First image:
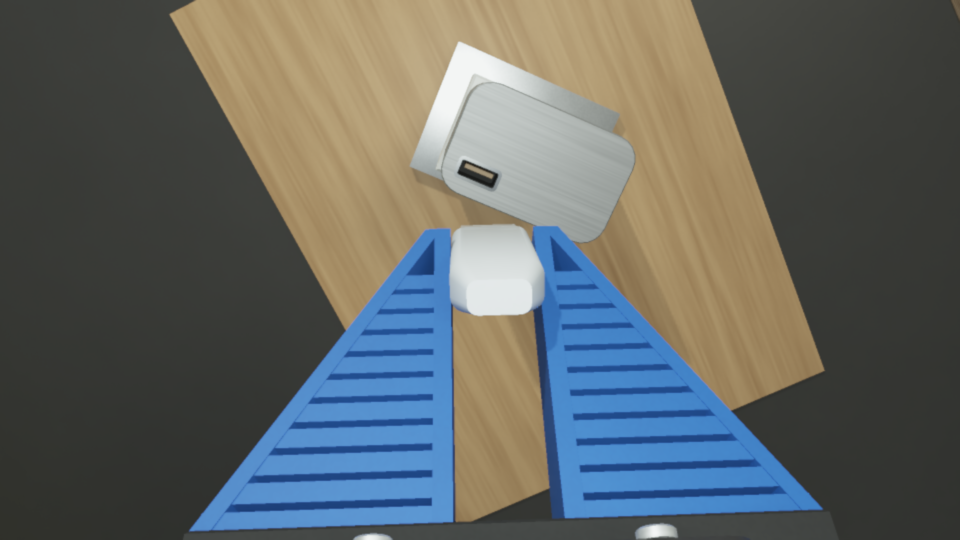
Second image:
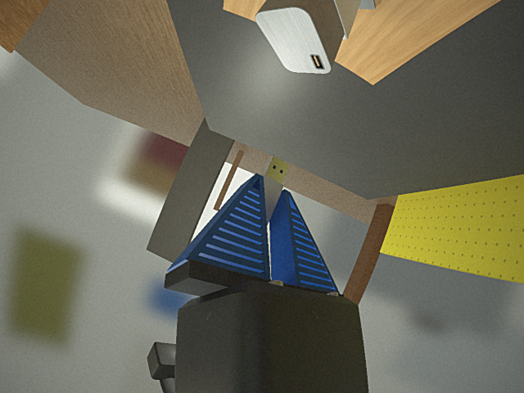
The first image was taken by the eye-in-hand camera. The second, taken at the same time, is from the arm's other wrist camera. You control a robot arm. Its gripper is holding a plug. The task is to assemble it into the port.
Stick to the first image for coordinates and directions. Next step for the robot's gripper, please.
Twist the plug 24° clockwise, as seen from its tail end. Move the plug 3.9 mm up in the image. Then guide it straight in.
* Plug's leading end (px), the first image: (487, 234)
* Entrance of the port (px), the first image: (477, 173)
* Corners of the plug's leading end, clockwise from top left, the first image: (460, 225), (515, 223), (515, 244), (460, 245)
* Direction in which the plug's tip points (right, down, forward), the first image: [-0.03, -0.26, 0.97]
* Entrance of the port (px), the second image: (317, 62)
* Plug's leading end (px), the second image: (279, 159)
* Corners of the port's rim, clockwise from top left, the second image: (310, 55), (318, 55), (323, 68), (316, 68)
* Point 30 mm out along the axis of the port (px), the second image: (302, 95)
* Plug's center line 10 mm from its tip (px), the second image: (272, 176)
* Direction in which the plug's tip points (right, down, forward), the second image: [0.39, -0.92, 0.11]
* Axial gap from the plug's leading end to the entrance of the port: 75.1 mm
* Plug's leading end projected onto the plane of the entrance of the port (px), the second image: (321, 60)
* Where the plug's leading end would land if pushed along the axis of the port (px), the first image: (479, 185)
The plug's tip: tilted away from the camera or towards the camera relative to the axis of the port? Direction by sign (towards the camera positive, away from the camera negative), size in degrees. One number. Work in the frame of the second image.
0
